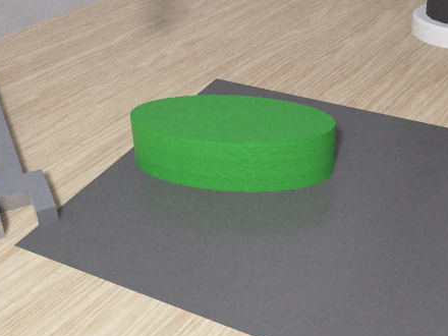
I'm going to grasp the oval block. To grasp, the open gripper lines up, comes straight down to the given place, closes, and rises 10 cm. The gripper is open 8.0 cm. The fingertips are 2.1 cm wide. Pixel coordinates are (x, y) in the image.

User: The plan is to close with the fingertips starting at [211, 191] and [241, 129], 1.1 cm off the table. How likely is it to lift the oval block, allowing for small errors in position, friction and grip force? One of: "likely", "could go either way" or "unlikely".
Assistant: could go either way
